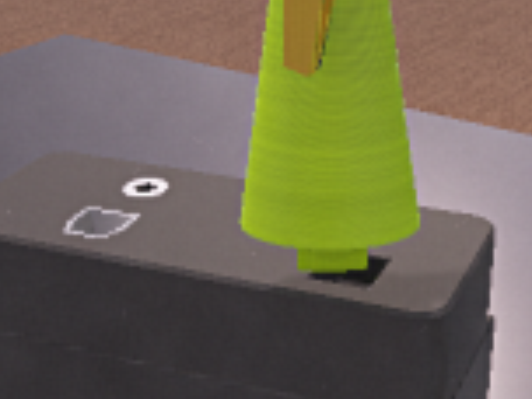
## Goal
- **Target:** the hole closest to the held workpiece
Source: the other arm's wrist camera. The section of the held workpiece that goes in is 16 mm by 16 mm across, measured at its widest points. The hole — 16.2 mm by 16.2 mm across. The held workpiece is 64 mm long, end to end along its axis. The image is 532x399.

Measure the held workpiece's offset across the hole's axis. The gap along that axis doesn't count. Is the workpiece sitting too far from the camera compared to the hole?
No
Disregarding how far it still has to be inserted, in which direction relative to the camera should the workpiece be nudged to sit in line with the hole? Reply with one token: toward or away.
away
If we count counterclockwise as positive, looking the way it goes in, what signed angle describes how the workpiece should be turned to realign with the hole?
-24°
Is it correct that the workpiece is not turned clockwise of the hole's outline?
Yes
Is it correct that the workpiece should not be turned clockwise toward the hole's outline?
No
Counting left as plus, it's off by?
4.6 mm
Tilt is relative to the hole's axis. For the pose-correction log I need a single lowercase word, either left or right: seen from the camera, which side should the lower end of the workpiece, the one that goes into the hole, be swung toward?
right
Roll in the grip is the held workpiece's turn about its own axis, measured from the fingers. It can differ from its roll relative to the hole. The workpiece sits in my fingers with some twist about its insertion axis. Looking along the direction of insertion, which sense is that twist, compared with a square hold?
Counterclockwise
